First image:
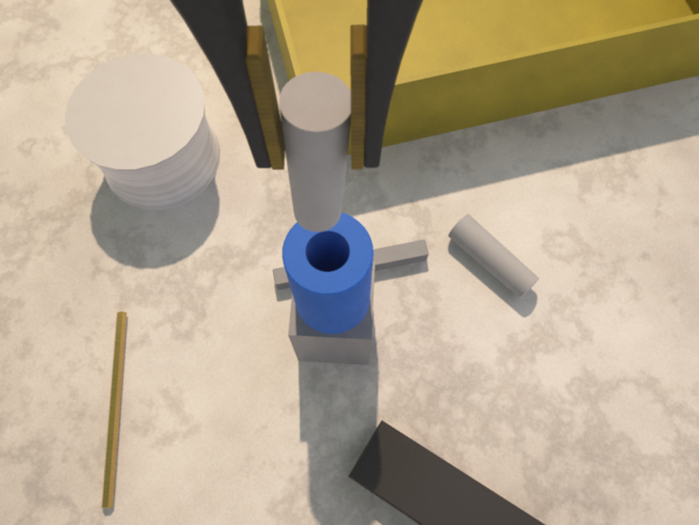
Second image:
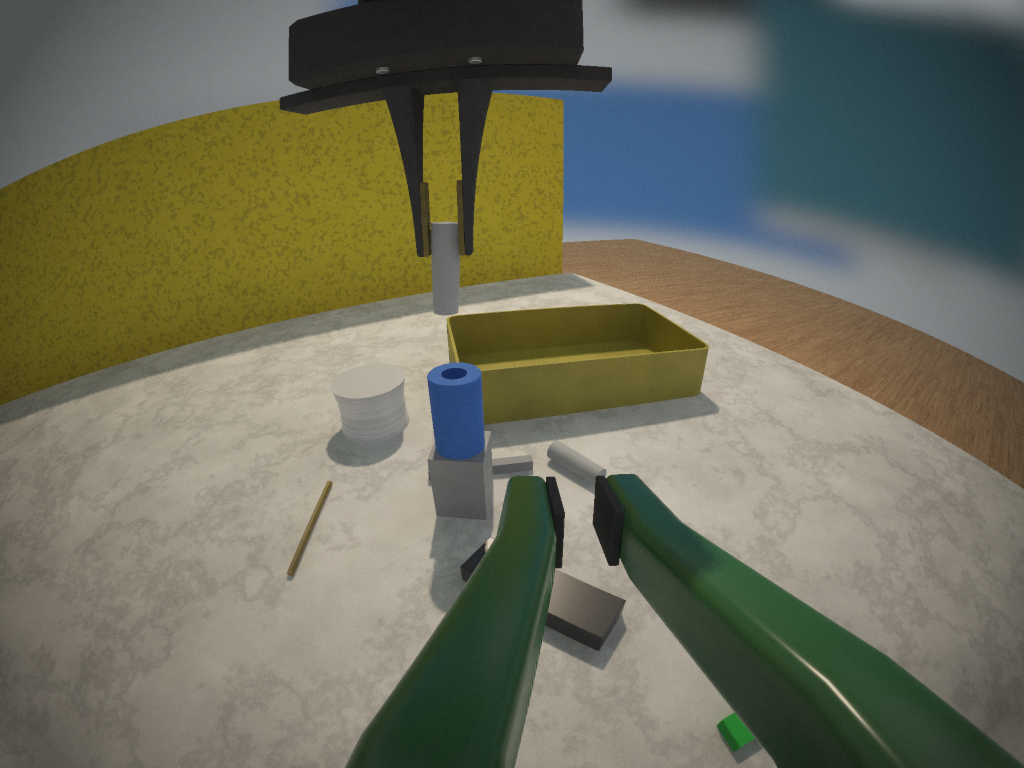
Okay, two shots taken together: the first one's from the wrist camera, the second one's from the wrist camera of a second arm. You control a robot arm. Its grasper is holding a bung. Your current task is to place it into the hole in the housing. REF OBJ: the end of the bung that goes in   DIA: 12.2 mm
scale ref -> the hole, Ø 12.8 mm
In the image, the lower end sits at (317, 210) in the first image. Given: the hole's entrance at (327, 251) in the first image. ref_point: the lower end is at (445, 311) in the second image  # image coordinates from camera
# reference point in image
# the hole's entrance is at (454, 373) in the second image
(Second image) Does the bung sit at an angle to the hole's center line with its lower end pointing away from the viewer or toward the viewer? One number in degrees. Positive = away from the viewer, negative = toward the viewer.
-1
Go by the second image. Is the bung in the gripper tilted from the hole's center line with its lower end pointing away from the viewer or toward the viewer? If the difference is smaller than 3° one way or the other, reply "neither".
neither
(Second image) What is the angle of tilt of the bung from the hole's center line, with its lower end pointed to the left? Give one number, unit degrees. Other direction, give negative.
+3
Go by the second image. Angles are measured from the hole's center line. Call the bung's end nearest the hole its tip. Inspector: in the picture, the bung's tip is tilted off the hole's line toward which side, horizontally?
Left
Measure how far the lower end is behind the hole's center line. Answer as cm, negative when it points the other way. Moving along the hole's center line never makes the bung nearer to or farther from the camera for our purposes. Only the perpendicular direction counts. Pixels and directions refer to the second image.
-0.30
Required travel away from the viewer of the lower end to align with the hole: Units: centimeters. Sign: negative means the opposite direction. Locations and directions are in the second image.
+0.30
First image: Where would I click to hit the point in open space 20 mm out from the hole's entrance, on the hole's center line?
(324, 220)
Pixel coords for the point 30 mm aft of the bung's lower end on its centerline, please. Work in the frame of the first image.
(316, 134)
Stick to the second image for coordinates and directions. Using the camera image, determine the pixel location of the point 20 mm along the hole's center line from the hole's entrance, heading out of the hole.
(451, 334)
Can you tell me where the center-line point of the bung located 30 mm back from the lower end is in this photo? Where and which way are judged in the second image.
(445, 245)
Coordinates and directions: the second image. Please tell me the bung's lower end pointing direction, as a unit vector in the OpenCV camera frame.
[-0.04, 0.90, 0.43]
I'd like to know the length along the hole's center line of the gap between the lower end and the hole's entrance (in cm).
3.21 cm
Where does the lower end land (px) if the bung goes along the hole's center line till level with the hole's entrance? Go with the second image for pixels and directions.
(450, 376)
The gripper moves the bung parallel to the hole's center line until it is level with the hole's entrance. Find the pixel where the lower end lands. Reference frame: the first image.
(323, 261)
